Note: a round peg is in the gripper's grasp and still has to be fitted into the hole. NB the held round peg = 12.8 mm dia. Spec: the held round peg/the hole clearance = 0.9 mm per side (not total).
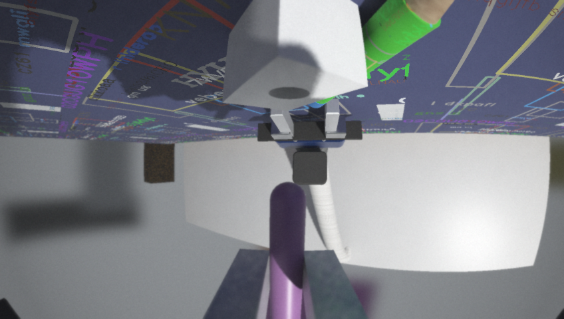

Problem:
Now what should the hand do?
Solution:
It's lined up and straight, so slide it straight in.
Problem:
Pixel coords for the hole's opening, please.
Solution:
[289, 93]
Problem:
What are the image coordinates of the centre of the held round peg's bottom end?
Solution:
[288, 182]
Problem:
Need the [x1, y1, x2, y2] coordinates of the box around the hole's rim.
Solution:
[268, 86, 309, 99]
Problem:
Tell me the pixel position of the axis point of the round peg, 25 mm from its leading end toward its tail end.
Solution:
[286, 249]
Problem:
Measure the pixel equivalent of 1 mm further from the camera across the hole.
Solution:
0.8
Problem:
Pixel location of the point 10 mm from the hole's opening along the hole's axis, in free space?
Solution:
[288, 120]
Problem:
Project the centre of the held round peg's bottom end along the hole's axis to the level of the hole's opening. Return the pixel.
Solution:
[289, 93]
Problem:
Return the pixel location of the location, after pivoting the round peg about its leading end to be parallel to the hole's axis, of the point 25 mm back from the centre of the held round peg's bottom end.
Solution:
[287, 248]
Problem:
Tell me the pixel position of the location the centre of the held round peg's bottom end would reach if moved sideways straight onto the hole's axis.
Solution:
[288, 182]
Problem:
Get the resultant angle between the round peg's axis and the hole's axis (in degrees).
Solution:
0.9
